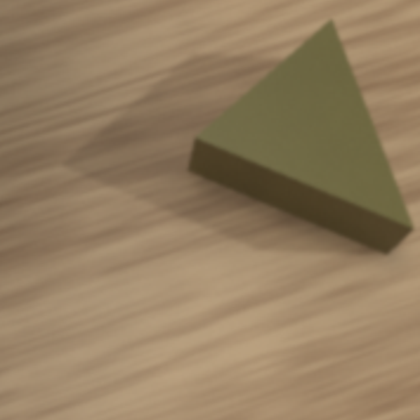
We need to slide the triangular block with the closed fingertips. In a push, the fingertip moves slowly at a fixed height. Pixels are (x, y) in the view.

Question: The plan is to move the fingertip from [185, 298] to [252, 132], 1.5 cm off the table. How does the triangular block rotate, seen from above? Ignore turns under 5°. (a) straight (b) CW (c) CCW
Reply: b
